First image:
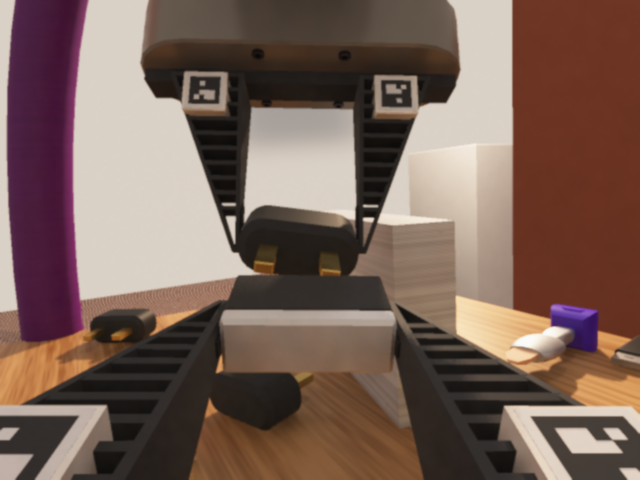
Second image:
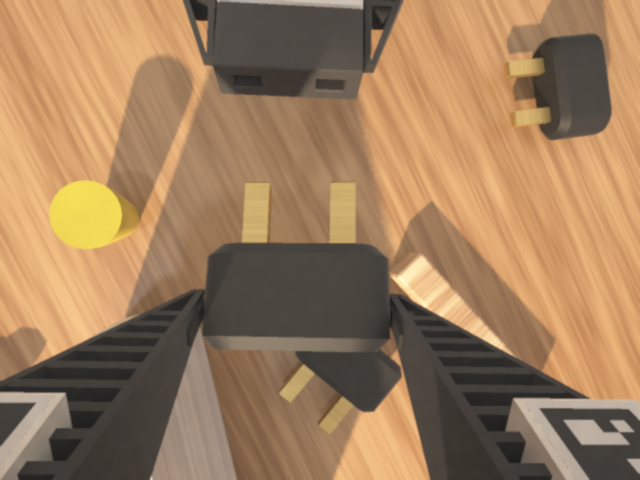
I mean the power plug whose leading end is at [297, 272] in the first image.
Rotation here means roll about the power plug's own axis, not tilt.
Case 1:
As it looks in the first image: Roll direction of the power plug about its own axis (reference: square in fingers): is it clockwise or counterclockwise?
Clockwise
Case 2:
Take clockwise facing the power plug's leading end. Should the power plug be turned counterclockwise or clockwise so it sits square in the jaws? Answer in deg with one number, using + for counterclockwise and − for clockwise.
7
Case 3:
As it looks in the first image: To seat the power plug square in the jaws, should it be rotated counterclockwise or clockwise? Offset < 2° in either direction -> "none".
Counterclockwise
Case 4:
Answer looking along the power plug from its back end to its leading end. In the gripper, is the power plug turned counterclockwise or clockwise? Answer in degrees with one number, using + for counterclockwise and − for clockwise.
7
